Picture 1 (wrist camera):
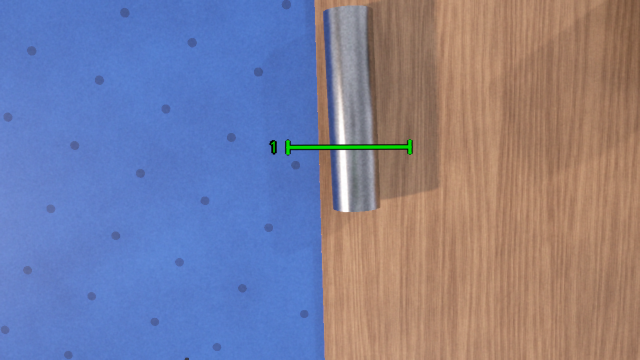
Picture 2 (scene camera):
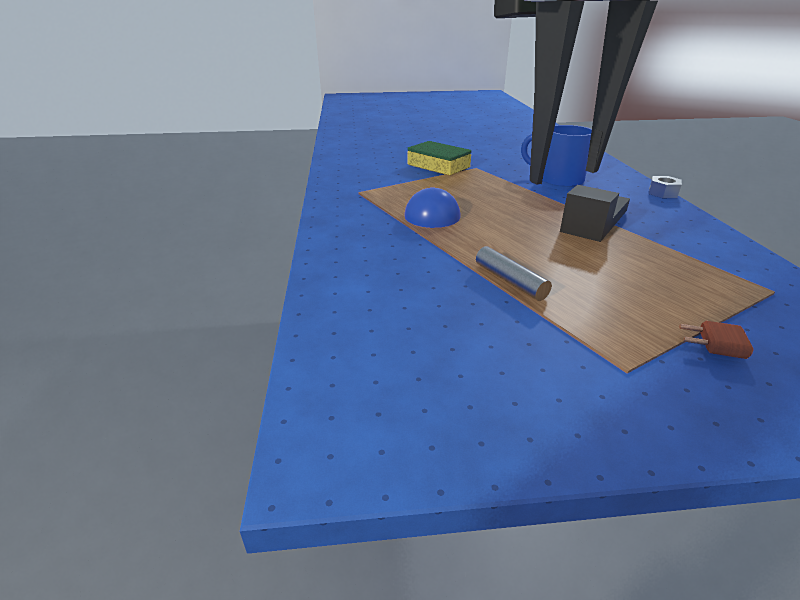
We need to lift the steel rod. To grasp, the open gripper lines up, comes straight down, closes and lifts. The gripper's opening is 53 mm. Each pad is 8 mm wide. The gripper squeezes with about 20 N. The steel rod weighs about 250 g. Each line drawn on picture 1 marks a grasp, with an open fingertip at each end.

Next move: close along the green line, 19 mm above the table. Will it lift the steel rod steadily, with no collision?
No

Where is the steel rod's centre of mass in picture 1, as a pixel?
(352, 111)
